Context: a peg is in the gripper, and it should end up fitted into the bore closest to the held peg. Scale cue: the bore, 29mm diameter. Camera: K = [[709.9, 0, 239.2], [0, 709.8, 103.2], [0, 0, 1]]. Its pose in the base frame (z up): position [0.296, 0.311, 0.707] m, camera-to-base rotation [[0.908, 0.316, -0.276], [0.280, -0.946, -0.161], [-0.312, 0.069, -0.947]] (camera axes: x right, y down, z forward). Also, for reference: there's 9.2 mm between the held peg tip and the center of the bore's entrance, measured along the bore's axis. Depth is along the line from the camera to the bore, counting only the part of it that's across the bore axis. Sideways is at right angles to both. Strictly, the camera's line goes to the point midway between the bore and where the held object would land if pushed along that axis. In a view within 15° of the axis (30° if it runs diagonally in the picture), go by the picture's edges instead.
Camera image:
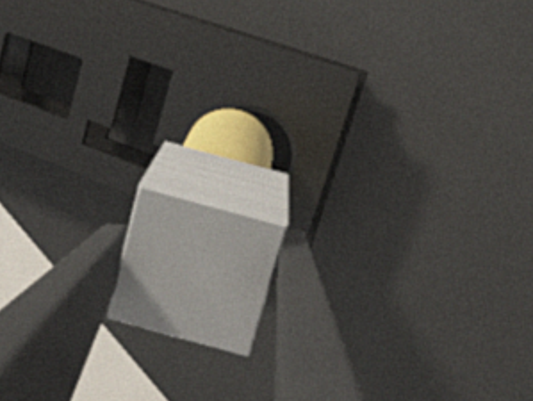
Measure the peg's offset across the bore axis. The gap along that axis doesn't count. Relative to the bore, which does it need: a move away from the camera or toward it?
toward
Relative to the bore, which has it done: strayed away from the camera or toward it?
away
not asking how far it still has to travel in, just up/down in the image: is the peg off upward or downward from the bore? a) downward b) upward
b
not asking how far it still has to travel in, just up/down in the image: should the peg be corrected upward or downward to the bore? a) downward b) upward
a
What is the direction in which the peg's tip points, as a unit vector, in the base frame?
[-0.28, 0.07, -0.96]
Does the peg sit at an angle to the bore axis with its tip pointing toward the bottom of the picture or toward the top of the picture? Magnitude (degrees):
up, 14°
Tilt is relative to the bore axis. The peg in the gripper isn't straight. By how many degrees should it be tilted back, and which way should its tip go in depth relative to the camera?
10°, tip toward the camera
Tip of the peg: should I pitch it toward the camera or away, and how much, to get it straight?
Toward, 10°
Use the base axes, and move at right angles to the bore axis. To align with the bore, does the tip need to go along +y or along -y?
-y
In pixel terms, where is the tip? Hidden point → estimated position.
[229, 149]
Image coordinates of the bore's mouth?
[249, 153]
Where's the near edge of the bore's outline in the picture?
[287, 137]
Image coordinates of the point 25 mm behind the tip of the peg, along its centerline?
[222, 173]
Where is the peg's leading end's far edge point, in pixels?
[197, 164]
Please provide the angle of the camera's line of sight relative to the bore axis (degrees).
19°
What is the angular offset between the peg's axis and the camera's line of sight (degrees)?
17°
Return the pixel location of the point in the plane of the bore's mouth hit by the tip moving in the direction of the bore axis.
[238, 146]
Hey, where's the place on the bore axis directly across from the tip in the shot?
[241, 157]
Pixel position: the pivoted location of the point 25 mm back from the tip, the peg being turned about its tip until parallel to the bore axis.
[201, 160]
